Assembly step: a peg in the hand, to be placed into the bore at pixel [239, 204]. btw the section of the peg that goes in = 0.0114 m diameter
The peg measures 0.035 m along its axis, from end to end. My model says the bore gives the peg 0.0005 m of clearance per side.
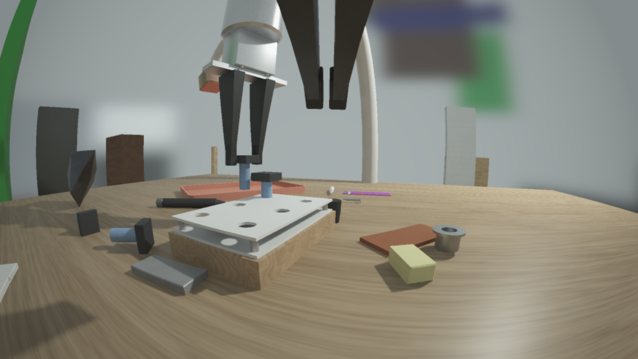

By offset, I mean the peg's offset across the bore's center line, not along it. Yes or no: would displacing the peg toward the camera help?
Yes
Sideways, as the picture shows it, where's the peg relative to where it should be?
Too far right
